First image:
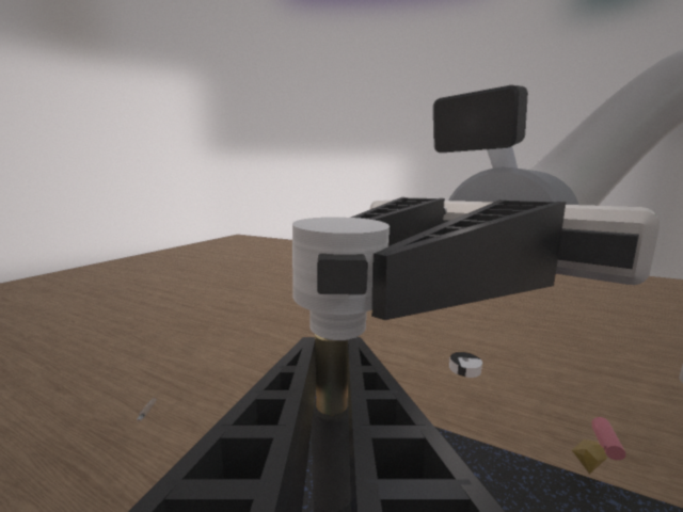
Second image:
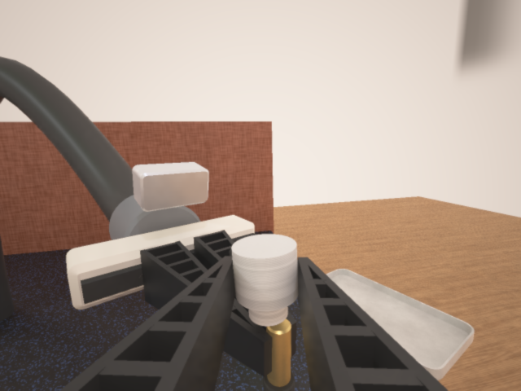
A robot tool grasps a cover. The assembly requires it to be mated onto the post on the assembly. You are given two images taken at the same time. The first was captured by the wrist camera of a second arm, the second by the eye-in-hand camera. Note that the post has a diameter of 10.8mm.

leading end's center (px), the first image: (337, 326)
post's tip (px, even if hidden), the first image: (331, 331)
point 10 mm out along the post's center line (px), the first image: (331, 302)
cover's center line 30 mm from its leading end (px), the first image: (340, 231)
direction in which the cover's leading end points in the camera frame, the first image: [-0.03, 0.97, 0.26]
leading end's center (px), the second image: (268, 313)
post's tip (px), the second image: (278, 323)
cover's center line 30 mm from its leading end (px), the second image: (264, 249)
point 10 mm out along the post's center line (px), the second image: (278, 303)
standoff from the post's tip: 3.6 mm
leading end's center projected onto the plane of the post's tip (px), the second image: (268, 320)
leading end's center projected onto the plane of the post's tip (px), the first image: (337, 337)

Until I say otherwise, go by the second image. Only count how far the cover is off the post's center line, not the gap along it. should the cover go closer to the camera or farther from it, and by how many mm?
closer to the camera, 1.9 mm

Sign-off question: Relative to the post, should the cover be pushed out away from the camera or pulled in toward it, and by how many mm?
In toward the camera, 1.9 mm
